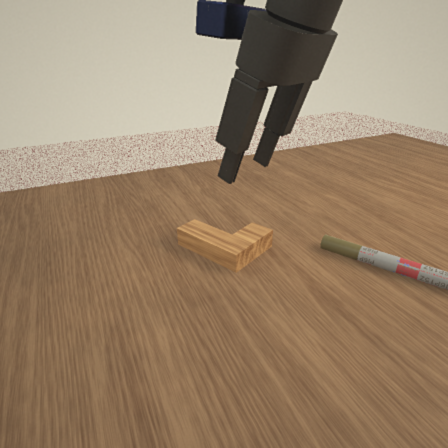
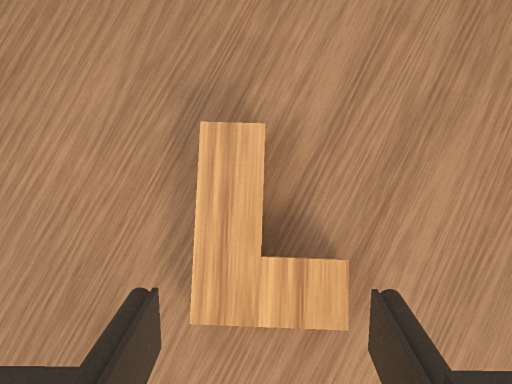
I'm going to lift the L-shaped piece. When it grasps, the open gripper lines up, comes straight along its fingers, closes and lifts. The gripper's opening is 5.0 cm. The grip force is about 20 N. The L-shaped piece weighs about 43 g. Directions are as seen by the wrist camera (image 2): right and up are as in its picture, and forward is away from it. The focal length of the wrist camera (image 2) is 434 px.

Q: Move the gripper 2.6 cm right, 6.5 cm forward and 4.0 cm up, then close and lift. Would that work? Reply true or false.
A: false

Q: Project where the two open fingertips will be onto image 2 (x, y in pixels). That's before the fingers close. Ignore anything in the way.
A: [263, 166] and [392, 166]

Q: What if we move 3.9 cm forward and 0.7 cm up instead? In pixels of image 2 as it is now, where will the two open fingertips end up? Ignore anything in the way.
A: [186, 262] and [338, 263]

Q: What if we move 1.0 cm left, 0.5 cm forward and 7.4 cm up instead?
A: [124, 19] and [324, 17]

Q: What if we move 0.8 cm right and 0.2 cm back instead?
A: [192, 320] and [406, 322]
